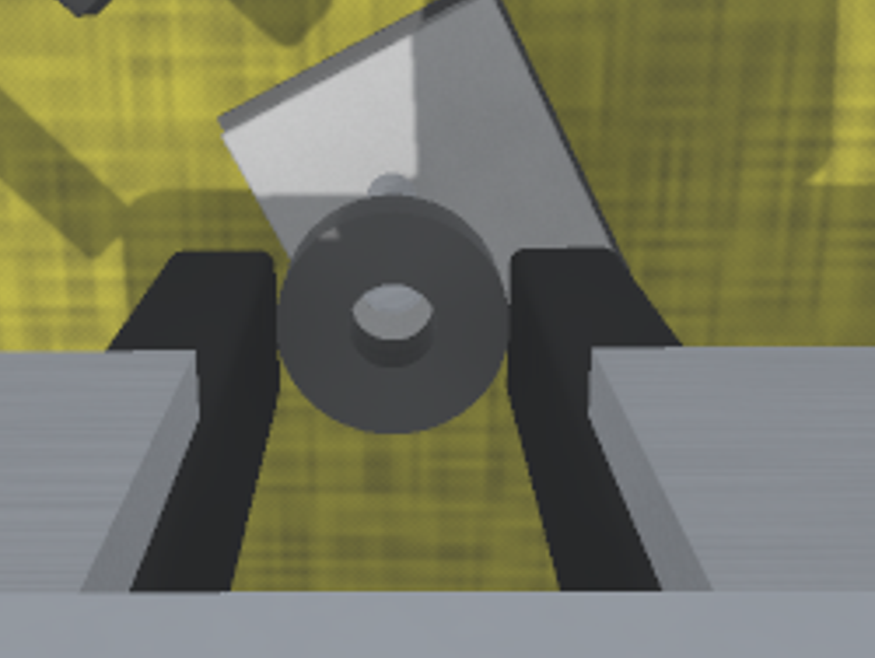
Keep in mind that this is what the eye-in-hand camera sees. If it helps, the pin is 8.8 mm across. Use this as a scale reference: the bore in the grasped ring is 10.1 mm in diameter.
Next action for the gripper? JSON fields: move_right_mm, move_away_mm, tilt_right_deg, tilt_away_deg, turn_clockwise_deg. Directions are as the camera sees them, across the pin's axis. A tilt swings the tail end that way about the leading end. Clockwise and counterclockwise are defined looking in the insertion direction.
{"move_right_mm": 0.0, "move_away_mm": 0.3, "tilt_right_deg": 0, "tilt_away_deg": 0, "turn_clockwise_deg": 0}

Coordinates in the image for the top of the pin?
(392,284)

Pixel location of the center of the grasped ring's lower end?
(392,301)

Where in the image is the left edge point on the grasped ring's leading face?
(283,302)

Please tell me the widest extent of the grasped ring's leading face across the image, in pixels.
218

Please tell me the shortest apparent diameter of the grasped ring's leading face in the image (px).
207

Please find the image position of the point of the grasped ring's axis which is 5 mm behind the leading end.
(392,314)

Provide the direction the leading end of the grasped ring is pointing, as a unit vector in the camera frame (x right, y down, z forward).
[0.02, -0.30, 0.95]

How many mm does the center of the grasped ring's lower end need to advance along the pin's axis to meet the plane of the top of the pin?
8.3 mm

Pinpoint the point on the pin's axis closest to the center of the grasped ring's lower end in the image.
(392,304)

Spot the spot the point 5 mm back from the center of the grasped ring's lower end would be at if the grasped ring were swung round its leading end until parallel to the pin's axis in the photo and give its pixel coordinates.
(392,314)

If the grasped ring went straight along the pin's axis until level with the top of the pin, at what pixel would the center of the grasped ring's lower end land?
(392,282)
